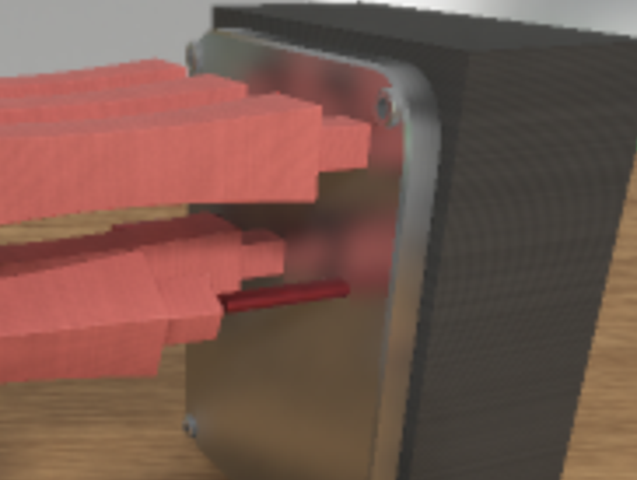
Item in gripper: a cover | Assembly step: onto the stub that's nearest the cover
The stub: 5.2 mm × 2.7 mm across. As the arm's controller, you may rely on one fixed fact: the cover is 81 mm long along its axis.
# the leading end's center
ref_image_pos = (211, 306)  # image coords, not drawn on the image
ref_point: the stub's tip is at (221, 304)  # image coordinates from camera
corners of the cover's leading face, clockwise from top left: (206, 271), (224, 311), (216, 340), (199, 300)
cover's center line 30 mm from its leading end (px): (41, 326)
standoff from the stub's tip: 2 mm
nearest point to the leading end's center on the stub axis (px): (211, 305)
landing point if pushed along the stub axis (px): (221, 304)
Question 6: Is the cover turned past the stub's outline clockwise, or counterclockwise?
clockwise
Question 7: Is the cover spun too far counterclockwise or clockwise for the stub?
Clockwise
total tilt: 3°
